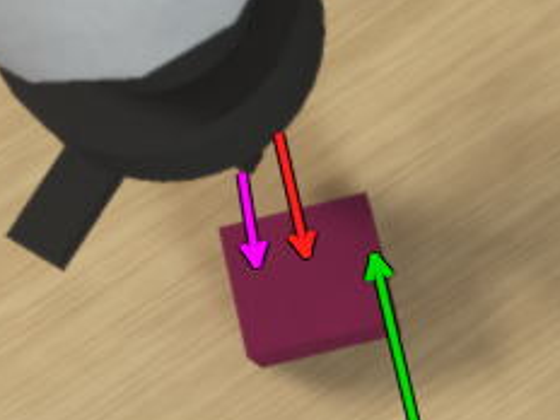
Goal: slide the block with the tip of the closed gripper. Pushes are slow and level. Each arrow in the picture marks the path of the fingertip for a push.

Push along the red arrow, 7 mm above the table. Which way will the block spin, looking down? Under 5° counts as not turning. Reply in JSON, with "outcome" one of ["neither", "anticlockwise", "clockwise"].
{"outcome": "neither"}
